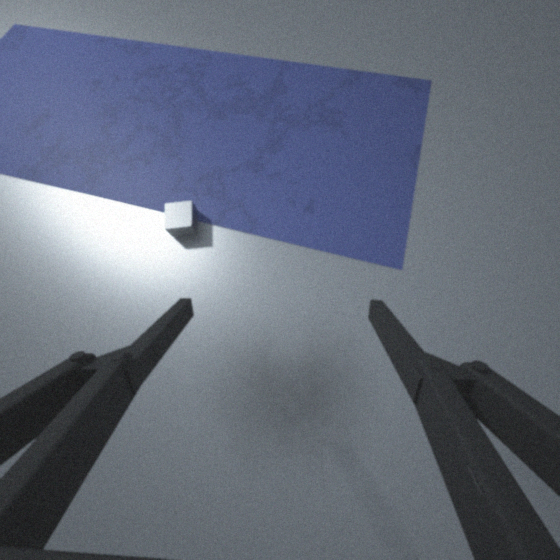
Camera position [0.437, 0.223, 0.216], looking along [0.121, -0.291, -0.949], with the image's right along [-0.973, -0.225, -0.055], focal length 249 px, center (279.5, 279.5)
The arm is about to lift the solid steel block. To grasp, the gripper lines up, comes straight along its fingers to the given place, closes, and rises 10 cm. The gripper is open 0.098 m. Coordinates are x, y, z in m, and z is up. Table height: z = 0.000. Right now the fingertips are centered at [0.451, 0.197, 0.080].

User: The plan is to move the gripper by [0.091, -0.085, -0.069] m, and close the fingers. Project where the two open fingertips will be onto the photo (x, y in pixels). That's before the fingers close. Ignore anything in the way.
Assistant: [162, 217] and [262, 216]

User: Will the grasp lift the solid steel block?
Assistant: Yes

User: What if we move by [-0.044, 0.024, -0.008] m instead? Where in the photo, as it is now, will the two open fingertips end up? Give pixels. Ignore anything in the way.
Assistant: [258, 369] and [444, 374]
